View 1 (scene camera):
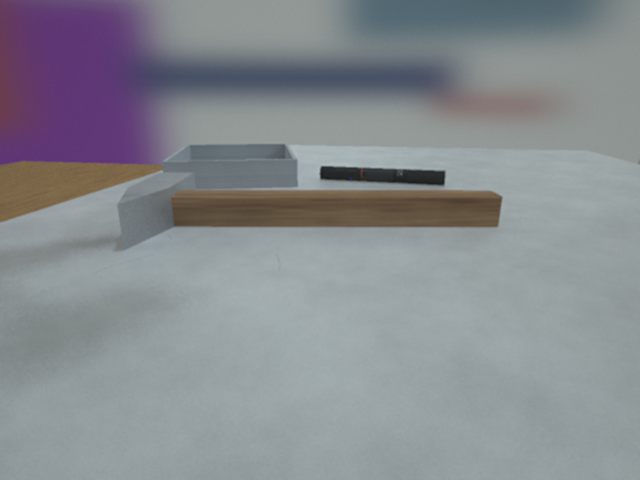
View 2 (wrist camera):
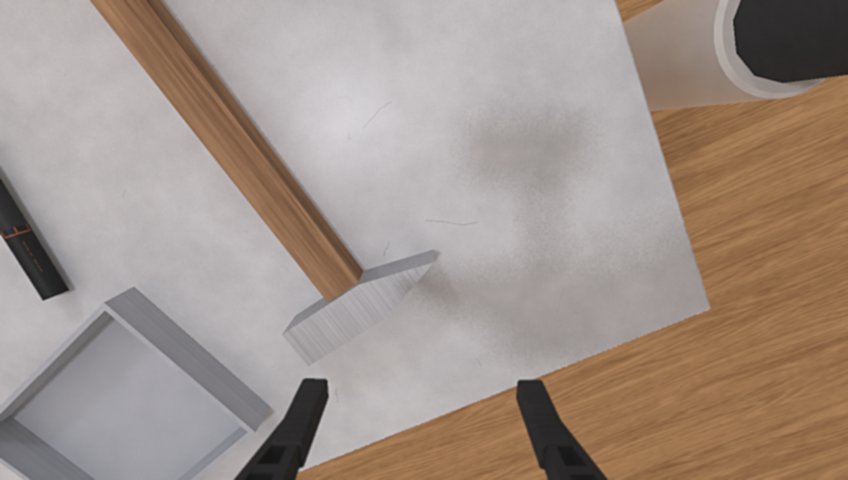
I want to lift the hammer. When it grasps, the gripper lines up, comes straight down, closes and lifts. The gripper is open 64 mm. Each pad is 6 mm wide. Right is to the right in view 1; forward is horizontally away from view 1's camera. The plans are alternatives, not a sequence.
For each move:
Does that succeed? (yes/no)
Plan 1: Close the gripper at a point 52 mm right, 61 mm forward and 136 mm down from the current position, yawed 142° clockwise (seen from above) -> no
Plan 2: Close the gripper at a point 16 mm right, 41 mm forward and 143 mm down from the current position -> no
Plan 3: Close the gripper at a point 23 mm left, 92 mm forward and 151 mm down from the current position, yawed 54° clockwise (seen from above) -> no
